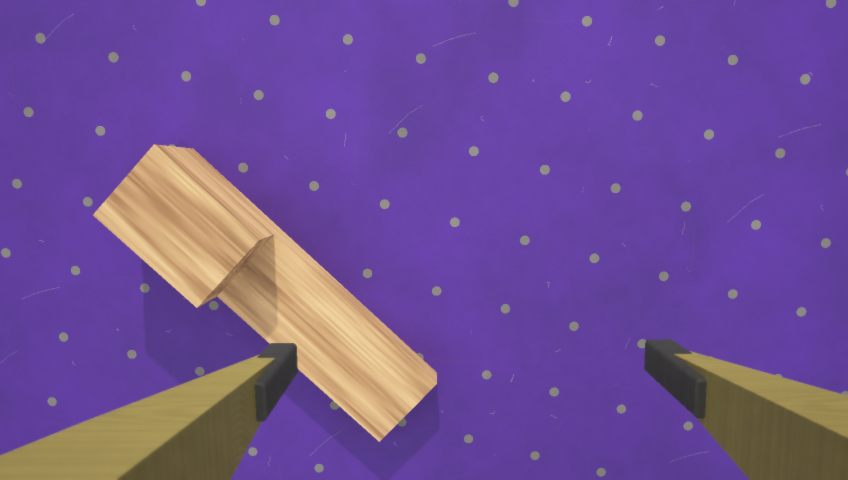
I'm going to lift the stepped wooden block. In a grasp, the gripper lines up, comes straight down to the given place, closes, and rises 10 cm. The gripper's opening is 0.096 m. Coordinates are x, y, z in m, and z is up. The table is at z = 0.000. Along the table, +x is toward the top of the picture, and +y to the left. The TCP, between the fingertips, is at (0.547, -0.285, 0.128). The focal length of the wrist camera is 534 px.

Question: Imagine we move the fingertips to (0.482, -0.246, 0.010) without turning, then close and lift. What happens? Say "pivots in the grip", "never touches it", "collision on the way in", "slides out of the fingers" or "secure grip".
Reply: slides out of the fingers

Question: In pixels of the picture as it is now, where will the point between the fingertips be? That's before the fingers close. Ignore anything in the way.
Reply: (374, 399)

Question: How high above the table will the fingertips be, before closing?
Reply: 0.010 m

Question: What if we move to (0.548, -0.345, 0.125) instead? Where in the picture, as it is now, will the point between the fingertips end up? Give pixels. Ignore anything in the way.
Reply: (682, 350)

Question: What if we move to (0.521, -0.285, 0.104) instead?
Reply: (464, 408)

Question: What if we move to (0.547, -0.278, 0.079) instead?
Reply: (441, 311)

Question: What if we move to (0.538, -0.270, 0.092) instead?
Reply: (417, 346)
